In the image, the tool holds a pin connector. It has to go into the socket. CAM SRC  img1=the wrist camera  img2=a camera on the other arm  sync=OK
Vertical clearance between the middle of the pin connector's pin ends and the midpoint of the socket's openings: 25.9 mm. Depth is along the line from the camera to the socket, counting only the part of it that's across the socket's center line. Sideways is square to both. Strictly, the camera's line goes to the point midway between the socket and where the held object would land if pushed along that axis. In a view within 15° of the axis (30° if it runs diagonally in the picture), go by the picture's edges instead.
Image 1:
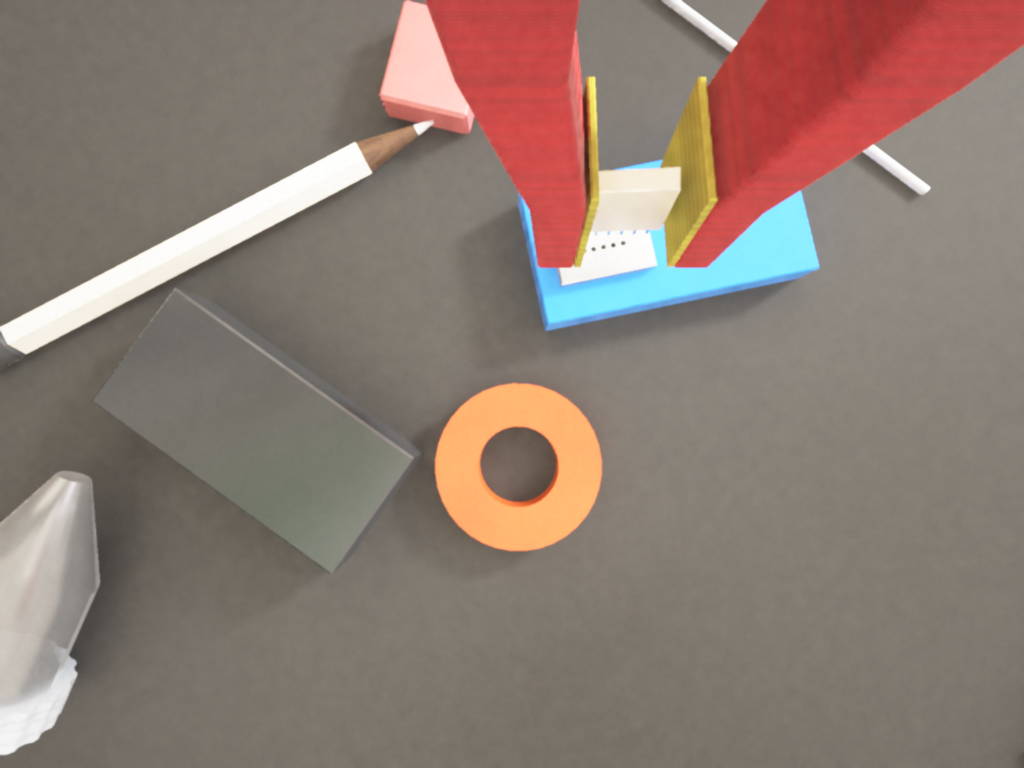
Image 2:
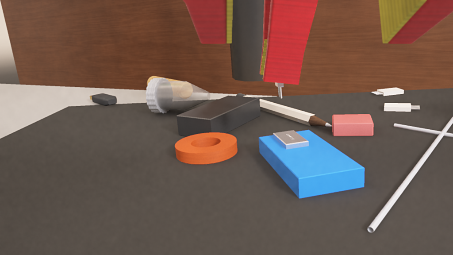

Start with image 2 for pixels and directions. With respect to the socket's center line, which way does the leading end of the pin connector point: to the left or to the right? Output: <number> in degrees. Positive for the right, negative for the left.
2.7
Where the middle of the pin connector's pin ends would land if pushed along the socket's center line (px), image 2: [282, 137]
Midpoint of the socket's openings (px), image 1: [603, 246]
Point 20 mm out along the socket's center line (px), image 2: [288, 106]
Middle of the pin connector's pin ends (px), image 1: [621, 232]
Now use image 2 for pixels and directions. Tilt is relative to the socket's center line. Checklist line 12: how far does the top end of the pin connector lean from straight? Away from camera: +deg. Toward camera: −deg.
6.5°
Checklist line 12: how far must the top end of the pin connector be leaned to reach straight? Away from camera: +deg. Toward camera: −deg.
-6.5°
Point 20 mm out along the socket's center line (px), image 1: [618, 219]
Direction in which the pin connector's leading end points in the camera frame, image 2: [0.11, 0.98, 0.17]
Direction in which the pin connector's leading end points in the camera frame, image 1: [0.12, 0.02, 0.99]
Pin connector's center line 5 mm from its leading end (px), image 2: [279, 89]
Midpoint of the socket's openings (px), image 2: [290, 136]
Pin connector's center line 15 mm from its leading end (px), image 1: [627, 208]
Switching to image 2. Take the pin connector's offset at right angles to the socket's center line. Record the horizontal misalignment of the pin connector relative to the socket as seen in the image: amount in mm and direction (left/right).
5.0 mm left
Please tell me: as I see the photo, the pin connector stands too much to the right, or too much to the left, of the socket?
Too much to the left
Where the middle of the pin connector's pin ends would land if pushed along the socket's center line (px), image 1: [600, 266]
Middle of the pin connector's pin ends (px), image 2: [280, 97]
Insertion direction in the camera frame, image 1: [0.00, 0.05, 1.00]
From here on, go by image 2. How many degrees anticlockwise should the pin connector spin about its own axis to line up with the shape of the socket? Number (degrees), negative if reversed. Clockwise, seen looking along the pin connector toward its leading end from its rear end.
11.8
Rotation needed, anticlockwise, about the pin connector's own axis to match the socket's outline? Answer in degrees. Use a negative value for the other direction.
11.8
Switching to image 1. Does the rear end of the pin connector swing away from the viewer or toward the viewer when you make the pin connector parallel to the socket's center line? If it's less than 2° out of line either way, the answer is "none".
Away
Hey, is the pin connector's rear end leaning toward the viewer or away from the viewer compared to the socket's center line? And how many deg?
5.0° toward
